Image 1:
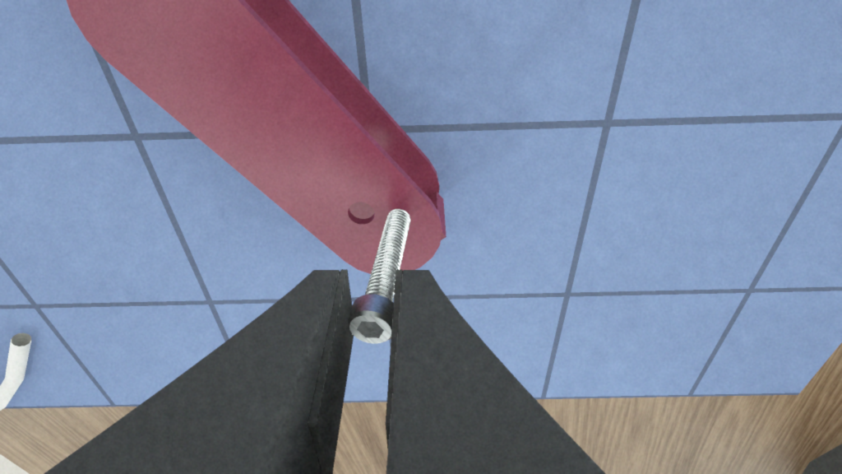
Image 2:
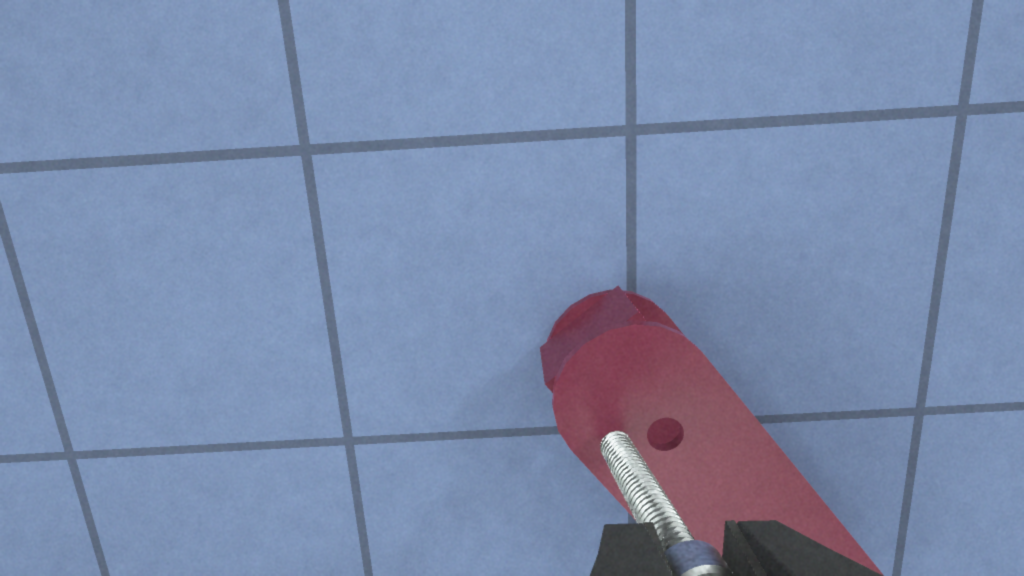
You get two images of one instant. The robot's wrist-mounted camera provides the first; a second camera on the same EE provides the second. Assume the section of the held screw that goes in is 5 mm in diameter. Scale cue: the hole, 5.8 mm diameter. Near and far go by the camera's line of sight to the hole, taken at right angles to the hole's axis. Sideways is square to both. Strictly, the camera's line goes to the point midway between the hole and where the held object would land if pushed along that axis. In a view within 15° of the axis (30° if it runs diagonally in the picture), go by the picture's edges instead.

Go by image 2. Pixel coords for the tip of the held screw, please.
x=615, y=444
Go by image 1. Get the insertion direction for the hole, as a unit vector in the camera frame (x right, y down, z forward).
[0.00, -0.60, 0.80]
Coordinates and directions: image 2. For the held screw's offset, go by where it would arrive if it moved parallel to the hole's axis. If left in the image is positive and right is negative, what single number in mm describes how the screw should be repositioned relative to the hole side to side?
-7.8 mm
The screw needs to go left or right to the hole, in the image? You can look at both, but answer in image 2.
Right
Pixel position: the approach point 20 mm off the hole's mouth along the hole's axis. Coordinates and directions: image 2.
x=710, y=518
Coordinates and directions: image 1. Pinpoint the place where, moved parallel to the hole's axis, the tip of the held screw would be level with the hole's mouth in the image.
x=399, y=212
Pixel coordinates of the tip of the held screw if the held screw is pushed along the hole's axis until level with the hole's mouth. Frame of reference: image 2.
x=612, y=437
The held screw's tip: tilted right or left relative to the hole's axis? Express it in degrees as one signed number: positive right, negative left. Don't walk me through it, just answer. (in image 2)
-6
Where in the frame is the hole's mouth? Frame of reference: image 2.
x=665, y=434
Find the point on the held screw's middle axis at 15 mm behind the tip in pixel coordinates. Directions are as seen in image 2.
x=649, y=505
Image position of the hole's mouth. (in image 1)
x=361, y=213
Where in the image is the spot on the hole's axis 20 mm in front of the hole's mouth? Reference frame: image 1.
x=349, y=275
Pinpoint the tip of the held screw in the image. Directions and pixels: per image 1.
x=399, y=217
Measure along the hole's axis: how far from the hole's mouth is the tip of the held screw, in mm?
2.2 mm
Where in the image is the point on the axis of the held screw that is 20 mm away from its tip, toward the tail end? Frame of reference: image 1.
x=382, y=283
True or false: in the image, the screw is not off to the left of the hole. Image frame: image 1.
True
